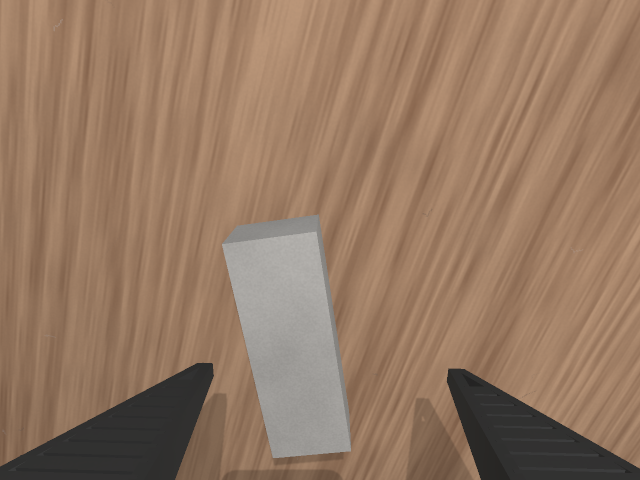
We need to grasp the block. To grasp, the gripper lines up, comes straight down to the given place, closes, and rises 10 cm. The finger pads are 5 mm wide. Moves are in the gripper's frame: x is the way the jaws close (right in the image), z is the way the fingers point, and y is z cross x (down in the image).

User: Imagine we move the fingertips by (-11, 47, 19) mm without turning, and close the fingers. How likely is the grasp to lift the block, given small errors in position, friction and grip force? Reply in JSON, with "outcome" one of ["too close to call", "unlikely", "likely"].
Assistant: {"outcome": "unlikely"}

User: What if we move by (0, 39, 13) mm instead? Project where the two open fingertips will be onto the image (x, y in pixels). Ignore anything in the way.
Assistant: (232, 437) and (425, 443)
